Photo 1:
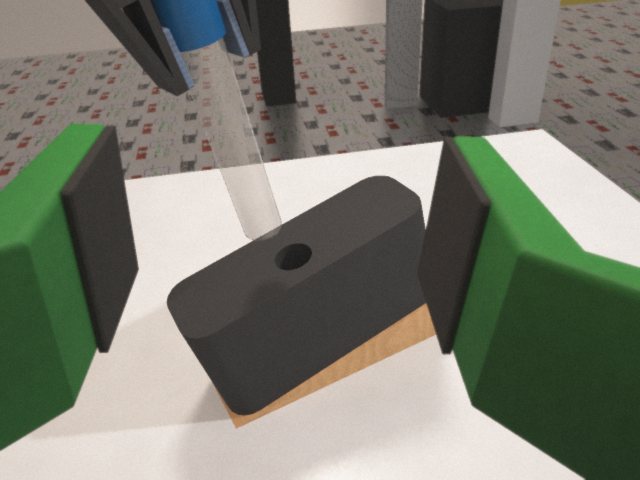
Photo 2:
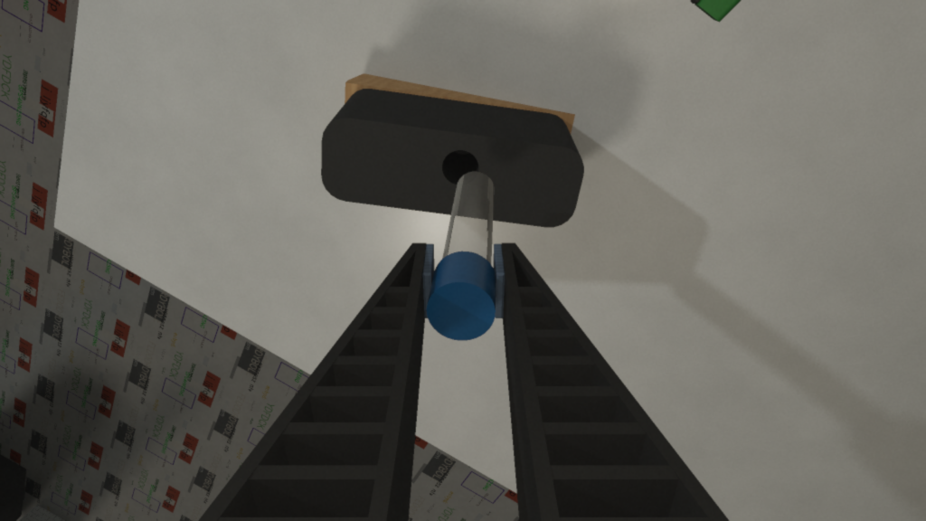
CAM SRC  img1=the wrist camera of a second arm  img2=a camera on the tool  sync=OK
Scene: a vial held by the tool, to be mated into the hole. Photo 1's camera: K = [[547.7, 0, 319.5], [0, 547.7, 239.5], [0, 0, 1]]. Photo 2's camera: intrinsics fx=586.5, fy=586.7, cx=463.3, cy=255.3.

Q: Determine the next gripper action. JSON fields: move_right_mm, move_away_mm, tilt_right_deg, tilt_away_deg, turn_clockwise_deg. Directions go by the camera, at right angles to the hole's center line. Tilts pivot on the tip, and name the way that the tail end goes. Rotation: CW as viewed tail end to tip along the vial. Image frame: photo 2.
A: {"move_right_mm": -5.5, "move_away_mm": -1.2, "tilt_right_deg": 2, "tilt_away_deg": 2, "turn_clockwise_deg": 0}
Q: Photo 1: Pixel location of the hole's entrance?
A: (293,256)
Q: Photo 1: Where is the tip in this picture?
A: (263,229)
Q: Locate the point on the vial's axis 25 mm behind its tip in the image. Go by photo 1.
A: (240,163)
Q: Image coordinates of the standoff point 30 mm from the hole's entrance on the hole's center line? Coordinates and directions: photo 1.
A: (265,185)
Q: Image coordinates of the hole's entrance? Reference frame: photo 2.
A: (460,167)
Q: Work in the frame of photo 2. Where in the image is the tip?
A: (475,188)
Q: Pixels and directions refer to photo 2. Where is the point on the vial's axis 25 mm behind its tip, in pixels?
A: (471,218)
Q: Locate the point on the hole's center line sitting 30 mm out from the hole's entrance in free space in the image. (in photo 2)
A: (457,201)
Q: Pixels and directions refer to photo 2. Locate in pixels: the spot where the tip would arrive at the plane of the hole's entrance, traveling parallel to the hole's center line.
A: (475,171)
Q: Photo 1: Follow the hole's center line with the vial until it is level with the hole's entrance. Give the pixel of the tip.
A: (277,263)
